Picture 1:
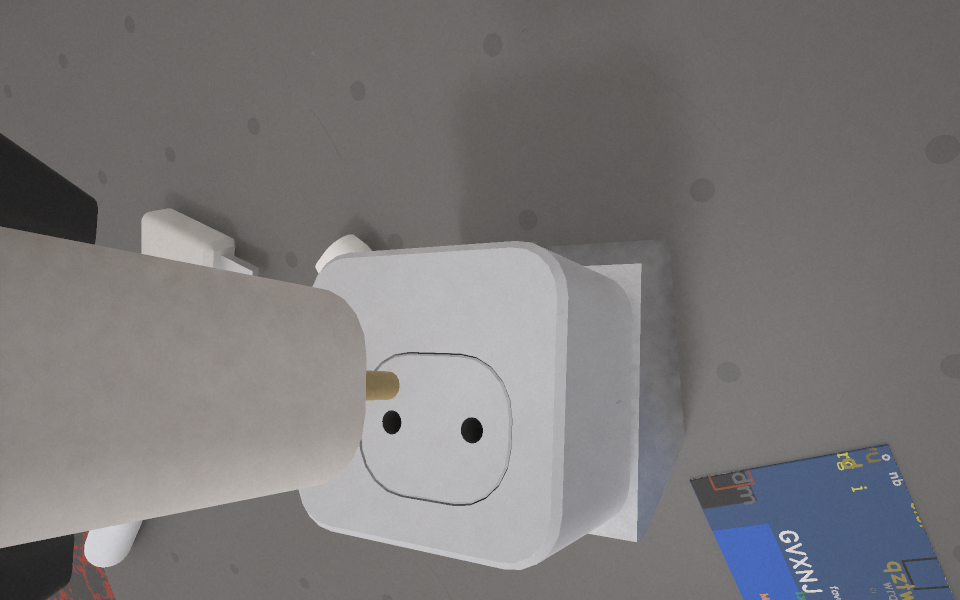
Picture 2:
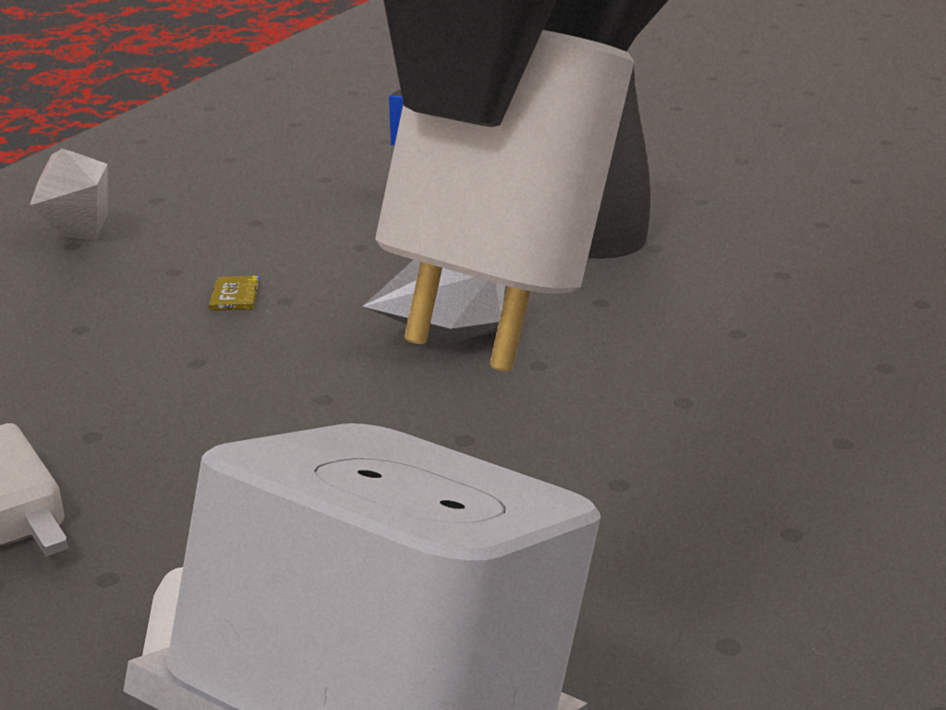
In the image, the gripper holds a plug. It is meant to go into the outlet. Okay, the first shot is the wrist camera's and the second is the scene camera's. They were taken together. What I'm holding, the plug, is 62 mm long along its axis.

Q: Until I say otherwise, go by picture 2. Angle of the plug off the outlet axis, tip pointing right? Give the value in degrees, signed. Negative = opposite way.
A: -1
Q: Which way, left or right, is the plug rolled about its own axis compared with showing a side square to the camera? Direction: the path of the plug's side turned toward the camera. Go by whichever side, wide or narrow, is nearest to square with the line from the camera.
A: left
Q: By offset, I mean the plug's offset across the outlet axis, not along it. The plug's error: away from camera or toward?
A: Away from the camera.
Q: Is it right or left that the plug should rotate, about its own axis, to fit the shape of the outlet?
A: left
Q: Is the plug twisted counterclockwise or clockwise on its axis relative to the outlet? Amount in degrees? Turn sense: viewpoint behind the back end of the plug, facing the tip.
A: counterclockwise, 3 deg
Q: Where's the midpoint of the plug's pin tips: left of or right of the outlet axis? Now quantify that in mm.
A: right, 3.7 mm
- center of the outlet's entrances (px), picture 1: (430, 426)
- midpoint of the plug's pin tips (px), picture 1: (342, 385)
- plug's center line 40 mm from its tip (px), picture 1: (95, 385)
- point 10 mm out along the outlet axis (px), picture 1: (399, 429)
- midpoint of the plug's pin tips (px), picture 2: (456, 355)
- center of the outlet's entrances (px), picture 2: (410, 489)
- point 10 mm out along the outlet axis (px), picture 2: (420, 438)
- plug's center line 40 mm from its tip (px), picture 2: (503, 147)
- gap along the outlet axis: 25.6 mm
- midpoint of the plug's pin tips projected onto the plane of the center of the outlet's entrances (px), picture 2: (431, 482)
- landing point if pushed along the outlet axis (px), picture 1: (430, 385)
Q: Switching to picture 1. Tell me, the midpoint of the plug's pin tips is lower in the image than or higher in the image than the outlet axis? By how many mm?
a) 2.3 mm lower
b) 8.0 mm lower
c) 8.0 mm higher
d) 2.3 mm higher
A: c
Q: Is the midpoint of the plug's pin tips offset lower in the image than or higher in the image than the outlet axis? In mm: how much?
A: higher, 8.0 mm
